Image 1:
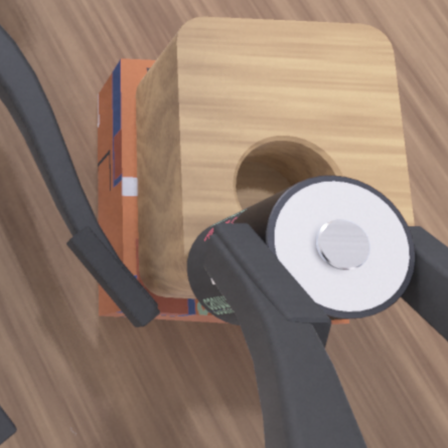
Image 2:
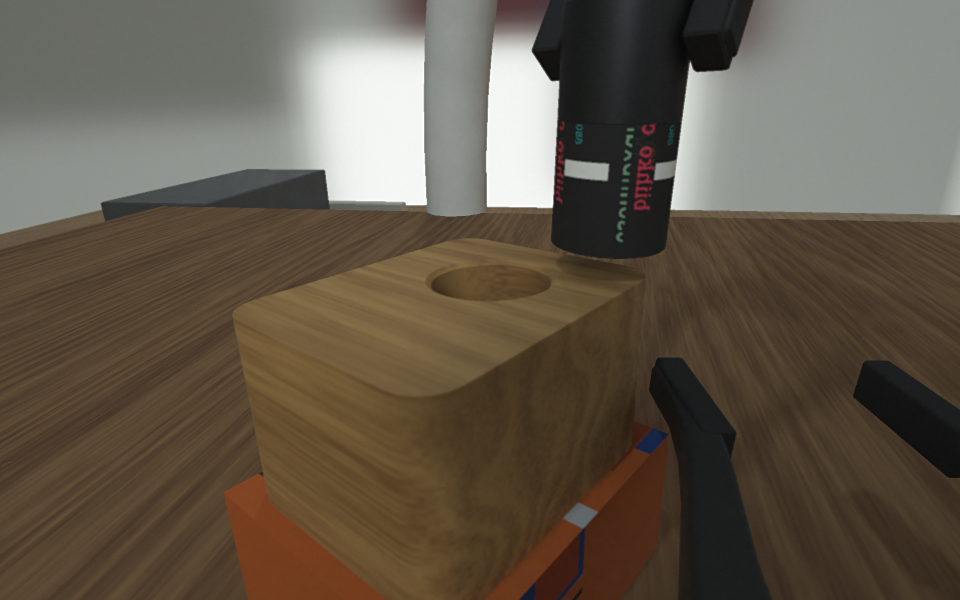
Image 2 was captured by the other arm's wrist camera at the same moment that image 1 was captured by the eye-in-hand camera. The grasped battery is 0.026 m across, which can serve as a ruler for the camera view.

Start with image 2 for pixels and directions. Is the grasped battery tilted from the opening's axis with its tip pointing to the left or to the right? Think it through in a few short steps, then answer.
Tip at [607, 243]
30 mm back along its center line: [619, 107]
If it were straight, that would be at [614, 107]
The difference has a component of 4.4 px to the right
At about 4.8 px/mm, that's 4.4 / 4.8 = 0.9 mm
Its tail end leans asin(0.9 / 30) = 2° that way, so its tip points to the left
Final answer: left

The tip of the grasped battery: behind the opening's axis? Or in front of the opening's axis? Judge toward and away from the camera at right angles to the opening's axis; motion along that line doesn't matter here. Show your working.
Image 2: tip at [607, 243], opening at [490, 278]
Image 1: tip at [239, 271], opening at [290, 189]
Let g be the gap along the axis, d the offset away from image 2's camera, and s the offset to the right in image 2
s ≈ 26.3 mm
In image 2 it looks 7.5 mm out along the axis: 0.95 g + 0.31 d - 0.03 s = 7.5
In image 1 it looks 13.0 mm across the axis (down is positive): 0.99 d + 0.11 s = 13.0
Solving: g = 5.4 mm, d = 10.2 mm
Final answer: behind

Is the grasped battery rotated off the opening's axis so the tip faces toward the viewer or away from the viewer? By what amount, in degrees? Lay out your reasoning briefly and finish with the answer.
If it were straight, the grasped battery would be seen about 75° from end-on
It's seen about 75° from end-on
Its tail end leans 75 - 75 = 0°
Final answer: 0°

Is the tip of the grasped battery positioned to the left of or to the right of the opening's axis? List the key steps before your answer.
Tip at [607, 243], opening at [490, 278]
Gap along the axis ≈ 5.6 mm
Pushed straight in, it lands at [605, 266]
Its miss has a component of 114.7 px to the right
Scale that way ≈ 4.36 px/mm
Offset = 114.7 / 4.36 = 26.3 mm
Final answer: right
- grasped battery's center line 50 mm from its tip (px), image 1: [341, 244]
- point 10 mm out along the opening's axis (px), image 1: [308, 180]
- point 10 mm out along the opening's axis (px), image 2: [489, 234]
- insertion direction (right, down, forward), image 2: [0.03, 0.94, 0.35]
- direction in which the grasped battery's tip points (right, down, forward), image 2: [0.00, 0.93, 0.37]
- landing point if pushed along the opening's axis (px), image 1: [231, 274]
